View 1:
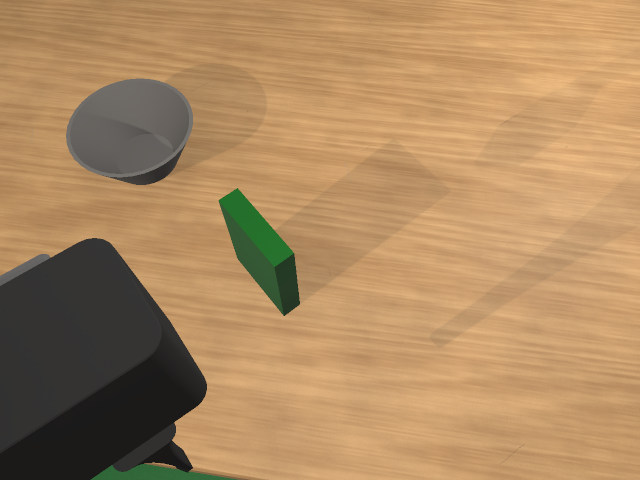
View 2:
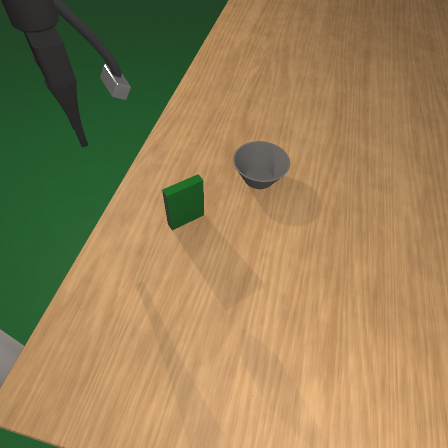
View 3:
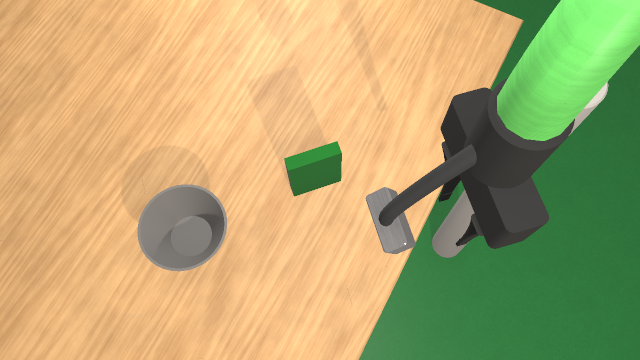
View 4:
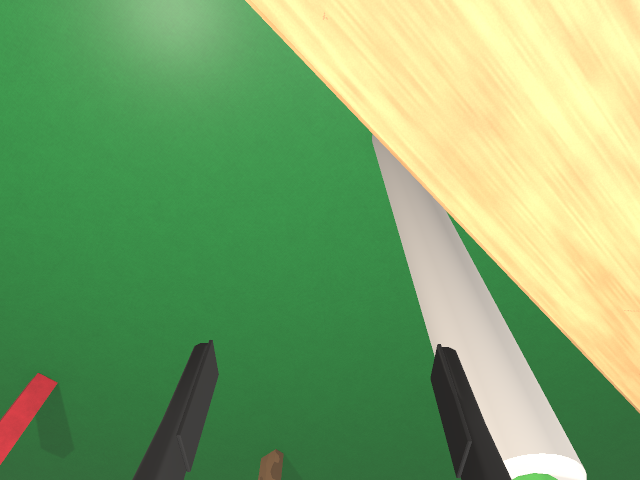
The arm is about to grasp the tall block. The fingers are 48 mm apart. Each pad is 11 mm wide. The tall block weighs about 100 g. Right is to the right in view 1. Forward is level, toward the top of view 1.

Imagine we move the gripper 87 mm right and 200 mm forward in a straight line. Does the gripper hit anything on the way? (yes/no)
no
